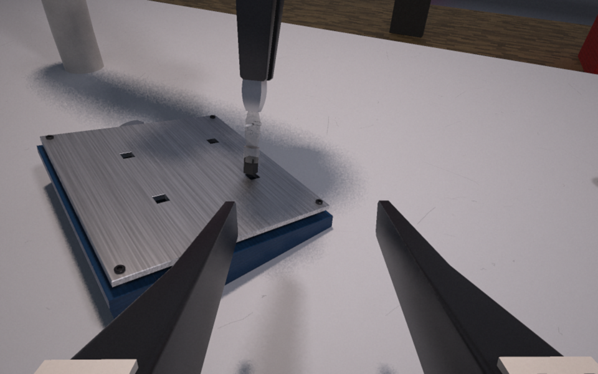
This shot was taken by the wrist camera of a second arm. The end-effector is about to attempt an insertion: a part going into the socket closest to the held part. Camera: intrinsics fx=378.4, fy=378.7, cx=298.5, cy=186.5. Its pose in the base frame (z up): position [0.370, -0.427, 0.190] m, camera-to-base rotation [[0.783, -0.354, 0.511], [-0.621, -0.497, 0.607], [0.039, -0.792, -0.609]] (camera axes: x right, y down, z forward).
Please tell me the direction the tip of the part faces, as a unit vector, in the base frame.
[-0.24, -0.22, -0.95]
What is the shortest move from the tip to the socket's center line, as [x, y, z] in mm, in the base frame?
[1.7, -0.6, -0.3]
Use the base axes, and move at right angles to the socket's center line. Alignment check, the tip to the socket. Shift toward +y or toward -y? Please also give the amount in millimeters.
-y, 0.6 mm
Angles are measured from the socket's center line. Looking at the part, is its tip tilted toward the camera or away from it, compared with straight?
toward
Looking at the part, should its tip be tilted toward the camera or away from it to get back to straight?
away
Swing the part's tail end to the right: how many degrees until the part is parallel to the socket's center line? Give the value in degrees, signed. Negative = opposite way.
3.6
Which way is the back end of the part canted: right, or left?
It's canted left.
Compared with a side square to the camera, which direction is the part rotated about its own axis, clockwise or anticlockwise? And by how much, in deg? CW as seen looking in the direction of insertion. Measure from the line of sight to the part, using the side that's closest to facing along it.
Unclear from this view: somewhere between 66.0 degrees clockwise and 22.0 degrees clockwise. I'd look again from closer, or from another side.
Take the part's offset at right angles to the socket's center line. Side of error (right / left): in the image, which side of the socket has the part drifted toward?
Left
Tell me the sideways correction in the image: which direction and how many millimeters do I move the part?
Right, 1.8 mm
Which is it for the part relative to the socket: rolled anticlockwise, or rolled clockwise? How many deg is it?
Hard to tell from this view: probably between 9.0 degrees clockwise and 36.0 degrees anticlockwise. I'd look again from closer, or from another side.
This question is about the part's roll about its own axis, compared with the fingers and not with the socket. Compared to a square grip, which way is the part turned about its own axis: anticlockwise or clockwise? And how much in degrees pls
Hard to tell from this view: probably between 30.0 degrees clockwise and 15.0 degrees anticlockwise. A closer look or another angle would help.
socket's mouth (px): (252, 176)
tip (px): (250, 172)
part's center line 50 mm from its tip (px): (253, 104)
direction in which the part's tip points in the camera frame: [-0.08, 0.94, 0.32]
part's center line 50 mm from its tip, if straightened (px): (257, 108)
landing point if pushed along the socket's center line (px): (250, 176)
